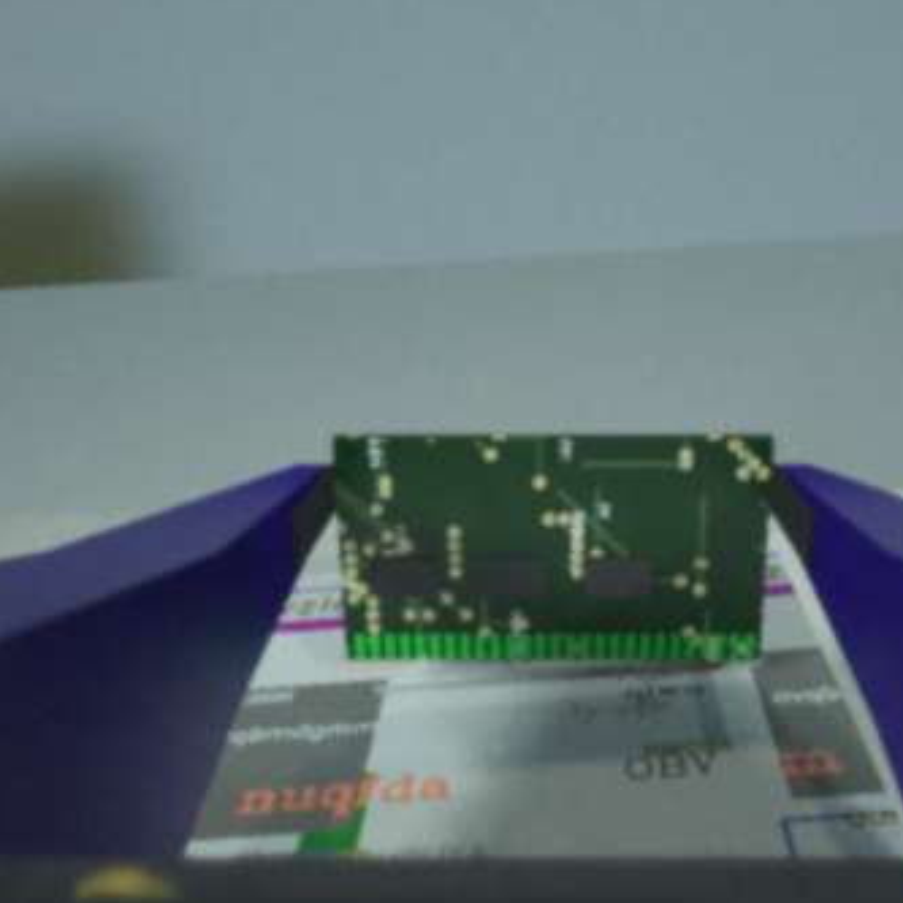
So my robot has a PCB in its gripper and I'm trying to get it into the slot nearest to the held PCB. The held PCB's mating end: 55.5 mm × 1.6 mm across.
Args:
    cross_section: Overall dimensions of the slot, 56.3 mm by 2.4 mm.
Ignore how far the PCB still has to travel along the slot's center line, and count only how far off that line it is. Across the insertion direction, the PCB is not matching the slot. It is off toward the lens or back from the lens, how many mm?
Toward the lens, 4.0 mm.

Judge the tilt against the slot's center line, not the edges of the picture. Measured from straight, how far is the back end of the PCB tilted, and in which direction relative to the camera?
5.1°, away from the camera

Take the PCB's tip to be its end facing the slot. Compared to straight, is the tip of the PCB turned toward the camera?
Yes

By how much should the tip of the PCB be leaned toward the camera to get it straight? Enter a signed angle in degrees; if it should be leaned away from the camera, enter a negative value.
-5.1°

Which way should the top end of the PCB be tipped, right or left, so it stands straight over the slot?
It should be tipped left.

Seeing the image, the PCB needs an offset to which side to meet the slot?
The right
